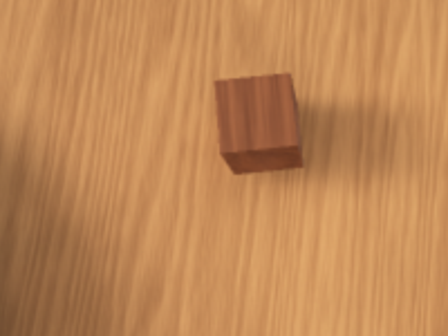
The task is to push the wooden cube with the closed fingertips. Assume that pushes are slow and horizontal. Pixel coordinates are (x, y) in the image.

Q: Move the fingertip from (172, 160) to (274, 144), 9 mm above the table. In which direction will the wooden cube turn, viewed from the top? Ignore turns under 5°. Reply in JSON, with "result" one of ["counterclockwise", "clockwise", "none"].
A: {"result": "counterclockwise"}
